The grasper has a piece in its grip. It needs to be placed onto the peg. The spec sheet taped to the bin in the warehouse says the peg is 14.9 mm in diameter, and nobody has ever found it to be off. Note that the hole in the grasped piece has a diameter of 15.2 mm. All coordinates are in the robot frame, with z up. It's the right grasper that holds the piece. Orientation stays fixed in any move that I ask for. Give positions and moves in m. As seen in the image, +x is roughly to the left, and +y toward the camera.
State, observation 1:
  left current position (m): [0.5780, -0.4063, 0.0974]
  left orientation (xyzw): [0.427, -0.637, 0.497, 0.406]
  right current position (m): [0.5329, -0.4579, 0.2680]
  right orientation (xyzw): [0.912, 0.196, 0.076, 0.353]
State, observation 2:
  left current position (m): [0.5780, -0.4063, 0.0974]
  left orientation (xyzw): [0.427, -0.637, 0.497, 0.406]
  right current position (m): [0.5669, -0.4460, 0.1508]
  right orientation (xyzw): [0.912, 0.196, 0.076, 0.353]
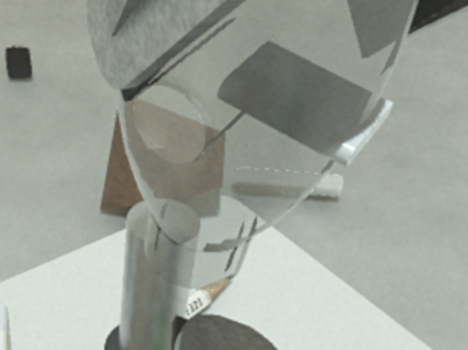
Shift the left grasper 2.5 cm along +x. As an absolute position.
[0.6030, -0.4063, 0.0974]

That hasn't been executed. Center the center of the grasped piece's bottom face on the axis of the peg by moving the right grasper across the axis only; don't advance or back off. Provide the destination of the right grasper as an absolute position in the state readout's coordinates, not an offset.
[0.5721, -0.4563, 0.1508]
